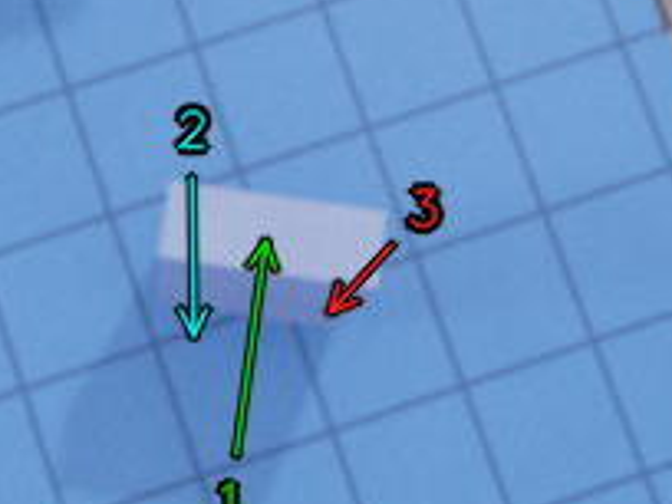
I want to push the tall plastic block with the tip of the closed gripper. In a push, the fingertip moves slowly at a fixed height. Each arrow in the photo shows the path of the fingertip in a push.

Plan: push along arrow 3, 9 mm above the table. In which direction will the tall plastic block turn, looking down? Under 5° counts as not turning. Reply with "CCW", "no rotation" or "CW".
CW
